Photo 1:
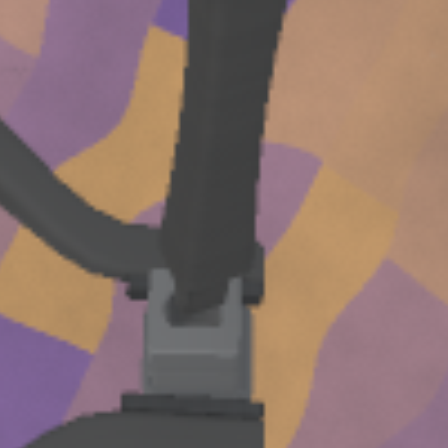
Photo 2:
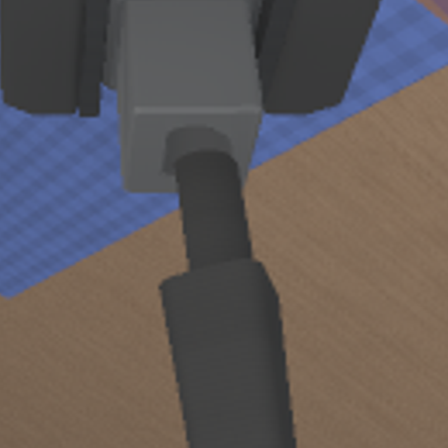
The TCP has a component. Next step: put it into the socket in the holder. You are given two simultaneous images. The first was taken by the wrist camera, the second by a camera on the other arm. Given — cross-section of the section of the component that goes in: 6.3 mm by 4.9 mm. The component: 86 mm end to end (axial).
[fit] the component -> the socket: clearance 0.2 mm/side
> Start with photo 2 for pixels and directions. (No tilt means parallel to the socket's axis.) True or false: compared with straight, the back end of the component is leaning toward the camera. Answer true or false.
false
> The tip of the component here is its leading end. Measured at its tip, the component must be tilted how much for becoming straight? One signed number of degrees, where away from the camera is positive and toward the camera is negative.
+4.8°
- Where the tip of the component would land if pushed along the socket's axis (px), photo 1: [200, 302]
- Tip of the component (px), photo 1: [199, 298]
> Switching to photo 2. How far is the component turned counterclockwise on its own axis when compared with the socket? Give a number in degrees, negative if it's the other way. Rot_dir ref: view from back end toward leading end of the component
23.6
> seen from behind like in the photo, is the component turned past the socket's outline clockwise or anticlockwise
anticlockwise
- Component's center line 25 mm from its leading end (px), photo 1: [212, 198]
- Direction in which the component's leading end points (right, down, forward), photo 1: [0.07, 0.51, 0.86]
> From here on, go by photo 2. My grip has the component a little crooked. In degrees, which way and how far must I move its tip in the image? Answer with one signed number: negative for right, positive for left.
-1.9°
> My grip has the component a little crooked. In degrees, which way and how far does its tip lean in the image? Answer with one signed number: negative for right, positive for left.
1.9°
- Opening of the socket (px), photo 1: [194, 309]
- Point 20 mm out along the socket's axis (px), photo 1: [189, 240]
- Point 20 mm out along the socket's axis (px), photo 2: [209, 349]
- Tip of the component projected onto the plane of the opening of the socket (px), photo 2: [200, 159]
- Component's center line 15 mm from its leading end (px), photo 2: [224, 320]
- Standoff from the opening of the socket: 1 mm
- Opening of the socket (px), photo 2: [190, 154]
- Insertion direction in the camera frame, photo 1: [0.15, 0.47, 0.87]
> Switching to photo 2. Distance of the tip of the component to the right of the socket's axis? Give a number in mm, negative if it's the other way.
1
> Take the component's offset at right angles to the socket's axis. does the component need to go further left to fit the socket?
yes
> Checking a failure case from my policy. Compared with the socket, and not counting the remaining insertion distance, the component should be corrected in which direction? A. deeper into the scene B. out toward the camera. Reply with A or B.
B
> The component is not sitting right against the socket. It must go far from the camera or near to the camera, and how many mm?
Near to the camera, by 1 mm.
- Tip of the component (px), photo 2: [201, 170]
